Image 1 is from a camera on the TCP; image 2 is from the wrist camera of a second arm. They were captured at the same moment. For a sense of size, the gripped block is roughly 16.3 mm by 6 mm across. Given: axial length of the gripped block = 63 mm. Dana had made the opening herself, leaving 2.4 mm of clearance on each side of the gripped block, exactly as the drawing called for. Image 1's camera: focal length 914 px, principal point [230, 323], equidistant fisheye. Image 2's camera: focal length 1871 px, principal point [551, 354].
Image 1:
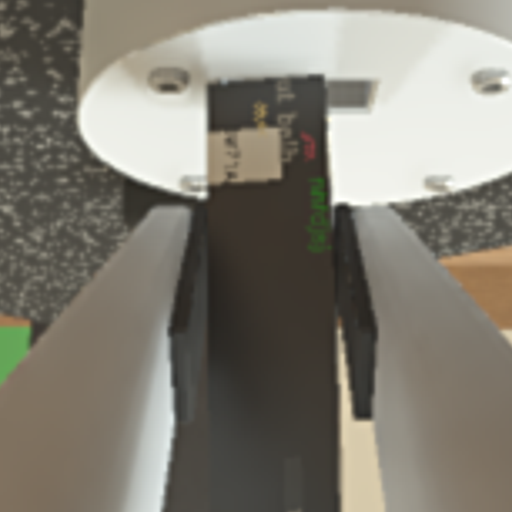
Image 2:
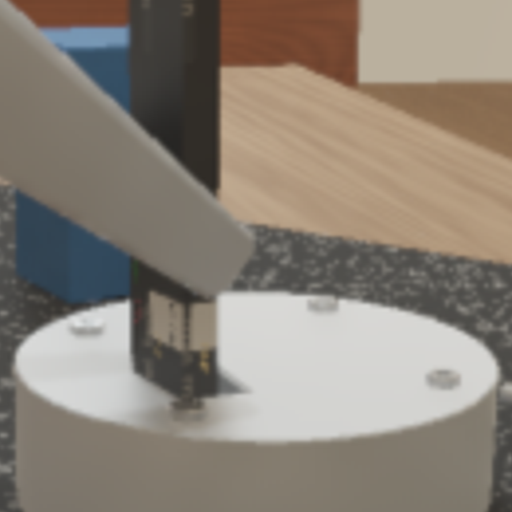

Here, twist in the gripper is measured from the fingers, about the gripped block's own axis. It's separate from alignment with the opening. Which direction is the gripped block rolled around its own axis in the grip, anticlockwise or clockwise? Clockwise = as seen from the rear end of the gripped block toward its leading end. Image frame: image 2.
anticlockwise
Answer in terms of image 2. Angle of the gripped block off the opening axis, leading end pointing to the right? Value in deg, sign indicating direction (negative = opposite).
0.5
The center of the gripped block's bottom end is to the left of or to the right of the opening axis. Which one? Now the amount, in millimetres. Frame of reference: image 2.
2.5 mm left
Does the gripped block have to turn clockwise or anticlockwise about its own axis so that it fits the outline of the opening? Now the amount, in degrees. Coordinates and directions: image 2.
7.6° clockwise
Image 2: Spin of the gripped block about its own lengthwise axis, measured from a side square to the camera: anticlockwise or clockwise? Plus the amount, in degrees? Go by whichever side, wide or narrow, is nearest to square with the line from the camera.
28.8° anticlockwise
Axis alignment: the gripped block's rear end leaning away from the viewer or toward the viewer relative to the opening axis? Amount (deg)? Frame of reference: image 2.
0.9° away
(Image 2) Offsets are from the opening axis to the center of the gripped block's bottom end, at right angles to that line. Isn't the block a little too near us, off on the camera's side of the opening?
Yes
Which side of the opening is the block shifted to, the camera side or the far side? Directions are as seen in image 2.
The camera side, 5.6 mm.
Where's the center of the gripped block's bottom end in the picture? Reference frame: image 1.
[267, 87]
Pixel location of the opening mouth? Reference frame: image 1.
[297, 96]
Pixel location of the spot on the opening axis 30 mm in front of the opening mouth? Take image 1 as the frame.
[300, 302]
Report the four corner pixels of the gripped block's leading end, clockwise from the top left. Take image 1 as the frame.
[205, 82], [324, 73], [328, 91], [214, 100]
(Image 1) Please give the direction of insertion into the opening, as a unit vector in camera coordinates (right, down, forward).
[0.00, -0.98, 0.18]
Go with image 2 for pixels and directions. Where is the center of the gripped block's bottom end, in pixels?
[173, 383]
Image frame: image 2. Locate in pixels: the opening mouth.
[190, 374]
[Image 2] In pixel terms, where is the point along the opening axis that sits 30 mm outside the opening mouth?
[192, 187]
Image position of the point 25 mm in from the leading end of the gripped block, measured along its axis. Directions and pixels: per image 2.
[173, 224]
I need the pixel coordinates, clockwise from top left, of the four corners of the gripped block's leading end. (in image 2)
[131, 372], [165, 366], [218, 394], [182, 400]
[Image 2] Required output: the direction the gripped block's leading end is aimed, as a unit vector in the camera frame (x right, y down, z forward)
[-0.06, 0.96, 0.28]
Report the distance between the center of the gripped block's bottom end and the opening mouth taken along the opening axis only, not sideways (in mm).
0.5
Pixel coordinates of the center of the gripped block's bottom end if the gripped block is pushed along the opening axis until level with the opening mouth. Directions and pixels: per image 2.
[173, 386]
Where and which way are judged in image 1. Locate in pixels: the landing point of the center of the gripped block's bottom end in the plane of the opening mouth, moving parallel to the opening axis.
[267, 84]
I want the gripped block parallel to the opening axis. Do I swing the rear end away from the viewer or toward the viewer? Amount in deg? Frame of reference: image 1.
0.1° away
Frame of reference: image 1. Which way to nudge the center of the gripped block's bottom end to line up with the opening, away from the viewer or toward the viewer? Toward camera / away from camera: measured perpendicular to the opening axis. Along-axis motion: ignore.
away
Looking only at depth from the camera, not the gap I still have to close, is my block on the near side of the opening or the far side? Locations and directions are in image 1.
It's on the near side.
